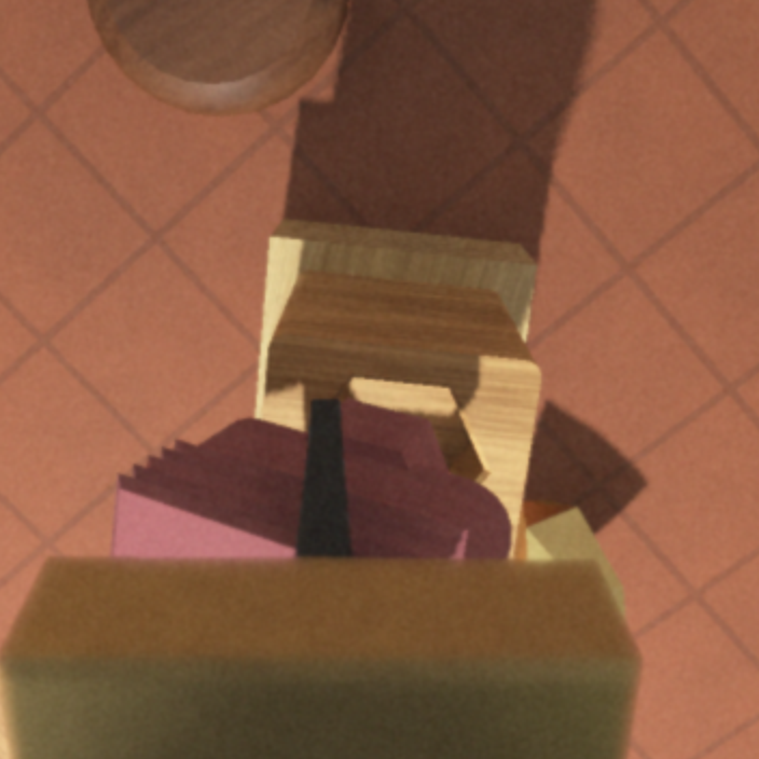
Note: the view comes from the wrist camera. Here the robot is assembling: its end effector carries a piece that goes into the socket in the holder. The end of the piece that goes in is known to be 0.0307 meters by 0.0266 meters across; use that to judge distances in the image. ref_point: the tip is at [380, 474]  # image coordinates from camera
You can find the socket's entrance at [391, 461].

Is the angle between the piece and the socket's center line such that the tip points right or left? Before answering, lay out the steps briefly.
Tip at [380, 474]
10 mm back along its center line: [361, 496]
If it were straight, that would be at [380, 503]
The difference has a component of 18.5 px left
At about 5.86 px/mm, that's 18.5 / 5.86 = 3.2 mm
Its rear end leans asin(3.2 / 10) = 19° that way, so its tip points right
Final answer: right
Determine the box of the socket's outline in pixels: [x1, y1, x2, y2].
[303, 381, 481, 537]
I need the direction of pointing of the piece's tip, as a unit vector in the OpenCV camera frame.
[0.36, -0.10, 0.93]
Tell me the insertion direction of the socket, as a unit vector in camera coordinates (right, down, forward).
[0.05, -0.20, 0.98]
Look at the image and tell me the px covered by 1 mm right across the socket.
5.3
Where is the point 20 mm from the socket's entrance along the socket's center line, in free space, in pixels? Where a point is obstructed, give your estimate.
[393, 519]
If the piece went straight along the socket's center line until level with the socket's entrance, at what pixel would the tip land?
[380, 460]
